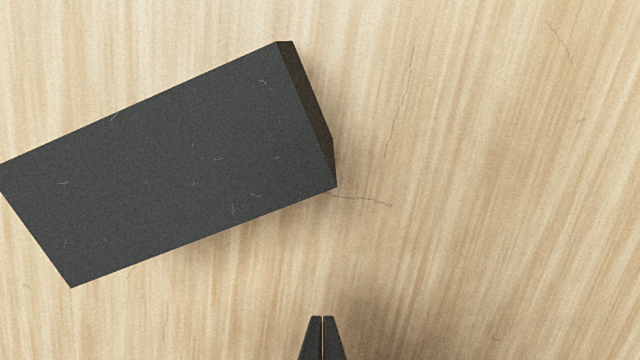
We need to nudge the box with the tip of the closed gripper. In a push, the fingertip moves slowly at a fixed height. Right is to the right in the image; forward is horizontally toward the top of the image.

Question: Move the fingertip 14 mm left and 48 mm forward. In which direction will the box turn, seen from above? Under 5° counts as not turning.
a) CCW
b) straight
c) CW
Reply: a

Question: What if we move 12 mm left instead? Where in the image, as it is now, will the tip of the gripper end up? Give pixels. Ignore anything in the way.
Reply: (277, 323)

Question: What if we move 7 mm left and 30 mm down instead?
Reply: (303, 264)

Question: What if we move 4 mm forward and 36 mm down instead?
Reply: (322, 245)

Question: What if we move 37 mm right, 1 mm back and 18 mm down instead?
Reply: (440, 287)

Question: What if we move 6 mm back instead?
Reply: (322, 340)

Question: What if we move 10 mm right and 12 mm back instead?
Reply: (358, 359)
